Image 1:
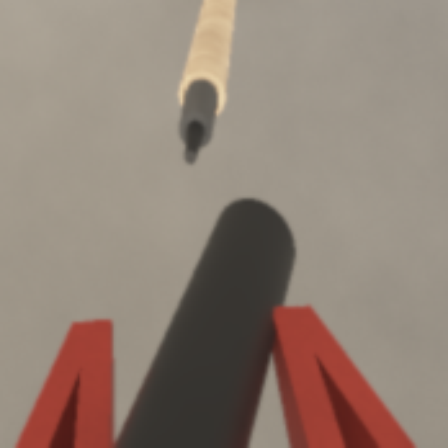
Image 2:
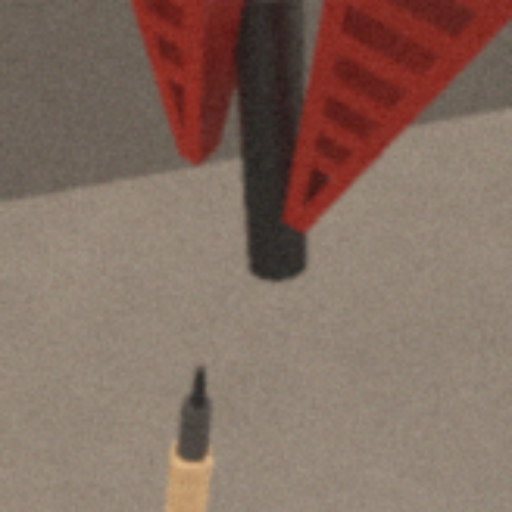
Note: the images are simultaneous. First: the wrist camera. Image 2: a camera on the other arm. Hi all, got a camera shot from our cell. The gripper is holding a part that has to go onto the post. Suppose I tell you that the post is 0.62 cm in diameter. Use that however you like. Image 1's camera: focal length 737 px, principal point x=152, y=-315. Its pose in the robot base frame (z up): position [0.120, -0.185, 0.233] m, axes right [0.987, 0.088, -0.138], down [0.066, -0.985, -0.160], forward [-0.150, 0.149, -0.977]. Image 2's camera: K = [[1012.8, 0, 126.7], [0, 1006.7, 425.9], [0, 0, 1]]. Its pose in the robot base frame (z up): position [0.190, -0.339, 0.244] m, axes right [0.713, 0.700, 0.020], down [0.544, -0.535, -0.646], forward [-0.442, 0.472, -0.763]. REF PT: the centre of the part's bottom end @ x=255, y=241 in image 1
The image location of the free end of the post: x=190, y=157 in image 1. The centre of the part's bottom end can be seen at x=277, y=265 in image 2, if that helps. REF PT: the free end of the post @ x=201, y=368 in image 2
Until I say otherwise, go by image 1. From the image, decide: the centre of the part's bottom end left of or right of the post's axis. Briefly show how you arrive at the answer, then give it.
Leading end at x=255, y=241, post at x=190, y=157
Gap along the axis ≈ 27.3 mm
Pushed straight on, it lands at x=255, y=136
Its miss has a component of 63.0 px right
Scale that way ≈ 6.76 px/mm
Offset = 63.0 / 6.76 = 9.3 mm
Answer: Right

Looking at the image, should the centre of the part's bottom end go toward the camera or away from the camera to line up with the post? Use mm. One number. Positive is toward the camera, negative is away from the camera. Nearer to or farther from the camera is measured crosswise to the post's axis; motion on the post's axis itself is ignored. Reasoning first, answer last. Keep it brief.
Image 1: leading end at x=255, y=241, post at x=190, y=157
Image 2: leading end at x=277, y=265, post at x=201, y=368
Let g be the gap along the axis, d the offset away from image 1's camera, and s the offset to the right in image 1
s ≈ 9.3 mm
In image 1 it looks 6.1 mm out along the axis: 0.4 g + 0.91 d - 0.08 s = 6.1
In image 2 it looks 17.3 mm out along the axis: 0.69 g - 0.56 d - 0.45 s = 17.3
Solving: g = 27.4 mm, d = -4.5 mm
Answer: -4.5

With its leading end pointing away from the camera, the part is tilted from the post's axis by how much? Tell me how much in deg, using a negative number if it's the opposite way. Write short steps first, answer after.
If it were straight, the part would be seen about 28° from end-on
It's seen about 30° from end-on
Its back end leans 30 - 28 = 2° away from the camera, so its leading end points toward the camera
Answer: -2

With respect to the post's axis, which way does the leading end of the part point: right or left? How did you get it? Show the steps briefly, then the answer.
Leading end at x=255, y=241
20 mm back along its center line: x=210, y=368
If it were straight, that would be at x=254, y=374
The difference has a component of 44.6 px left
At about 11.73 px/mm, that's 44.6 / 11.73 = 3.8 mm
Its back end leans asin(3.8 / 20) = 11° that way, so its leading end points right
Answer: Right

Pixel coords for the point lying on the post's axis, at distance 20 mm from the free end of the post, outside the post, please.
x=176, y=232

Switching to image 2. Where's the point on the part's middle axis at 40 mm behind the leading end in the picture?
x=267, y=11

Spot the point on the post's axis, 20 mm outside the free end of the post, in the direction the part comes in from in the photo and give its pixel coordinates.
x=210, y=284

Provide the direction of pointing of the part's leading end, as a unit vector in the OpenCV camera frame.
[0.13, 0.72, 0.68]

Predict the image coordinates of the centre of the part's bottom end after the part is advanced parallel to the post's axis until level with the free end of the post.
x=257, y=383

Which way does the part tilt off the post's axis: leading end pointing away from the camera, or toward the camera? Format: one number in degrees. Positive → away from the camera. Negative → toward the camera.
-5

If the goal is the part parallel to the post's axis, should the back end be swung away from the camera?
No
